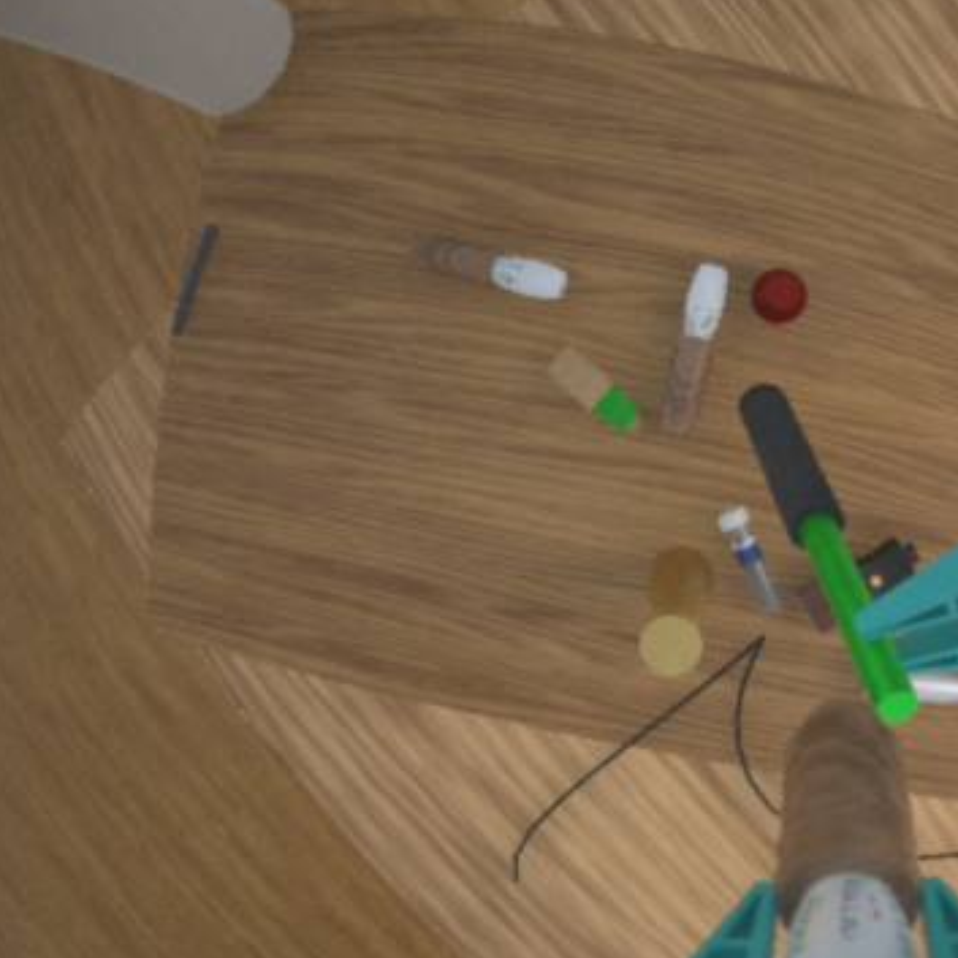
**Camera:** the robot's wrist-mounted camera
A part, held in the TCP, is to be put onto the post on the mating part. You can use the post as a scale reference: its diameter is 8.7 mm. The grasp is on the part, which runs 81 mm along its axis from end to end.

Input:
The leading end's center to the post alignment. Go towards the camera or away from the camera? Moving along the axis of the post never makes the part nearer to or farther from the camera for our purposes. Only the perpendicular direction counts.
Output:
away
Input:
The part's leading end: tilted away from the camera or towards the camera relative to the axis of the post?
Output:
away
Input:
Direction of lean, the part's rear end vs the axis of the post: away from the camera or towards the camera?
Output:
towards
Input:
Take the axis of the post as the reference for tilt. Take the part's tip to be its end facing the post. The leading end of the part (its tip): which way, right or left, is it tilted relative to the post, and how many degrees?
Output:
Right, 8°
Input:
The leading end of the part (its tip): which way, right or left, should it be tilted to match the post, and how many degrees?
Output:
Left, 8°
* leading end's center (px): (844, 735)
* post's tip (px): (897, 708)
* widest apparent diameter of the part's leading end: 87 px
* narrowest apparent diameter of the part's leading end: 74 px
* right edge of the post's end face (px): (918, 699)
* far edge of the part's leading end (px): (856, 770)
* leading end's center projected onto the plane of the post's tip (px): (836, 716)
